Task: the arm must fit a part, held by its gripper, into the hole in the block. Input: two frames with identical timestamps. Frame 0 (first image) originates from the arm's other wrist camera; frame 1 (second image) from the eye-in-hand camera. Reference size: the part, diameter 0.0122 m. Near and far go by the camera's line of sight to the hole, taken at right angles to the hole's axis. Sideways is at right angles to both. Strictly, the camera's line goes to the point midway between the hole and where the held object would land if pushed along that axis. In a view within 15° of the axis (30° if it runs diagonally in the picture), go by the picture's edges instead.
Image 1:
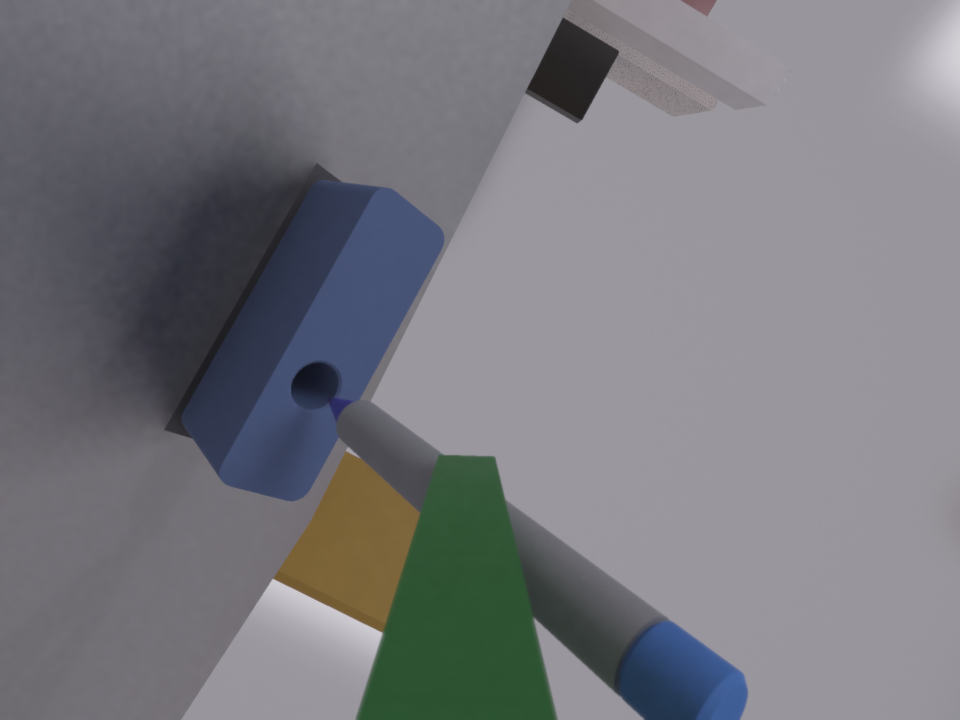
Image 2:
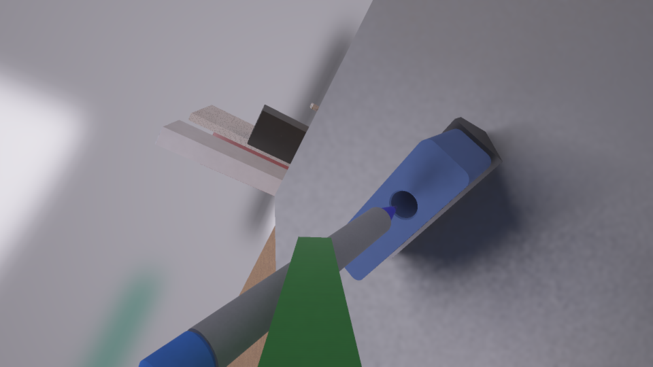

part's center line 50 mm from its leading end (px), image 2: [339, 249]
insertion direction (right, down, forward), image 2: [0.60, -0.24, 0.76]
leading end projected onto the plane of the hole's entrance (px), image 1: [318, 390]
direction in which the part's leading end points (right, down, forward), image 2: [0.58, -0.26, 0.78]
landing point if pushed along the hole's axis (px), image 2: [402, 202]
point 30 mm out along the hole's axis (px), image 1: [366, 424]
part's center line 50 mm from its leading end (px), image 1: [422, 474]
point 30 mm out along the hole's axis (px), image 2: [373, 224]
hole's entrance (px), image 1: [316, 387]

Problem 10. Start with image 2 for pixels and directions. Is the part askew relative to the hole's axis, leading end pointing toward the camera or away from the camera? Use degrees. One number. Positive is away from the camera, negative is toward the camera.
1
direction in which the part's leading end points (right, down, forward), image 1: [-0.60, -0.28, 0.75]
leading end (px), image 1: [329, 398]
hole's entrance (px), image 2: [403, 204]

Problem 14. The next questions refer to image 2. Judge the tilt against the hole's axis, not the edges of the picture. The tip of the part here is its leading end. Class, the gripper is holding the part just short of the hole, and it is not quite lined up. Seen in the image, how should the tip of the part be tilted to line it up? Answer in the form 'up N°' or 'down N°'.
down 2°

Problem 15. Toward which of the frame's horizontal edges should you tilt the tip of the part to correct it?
Toward the bottom edge
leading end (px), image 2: [396, 206]

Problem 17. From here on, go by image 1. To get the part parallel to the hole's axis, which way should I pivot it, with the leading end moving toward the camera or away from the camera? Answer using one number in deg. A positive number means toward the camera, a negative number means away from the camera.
2
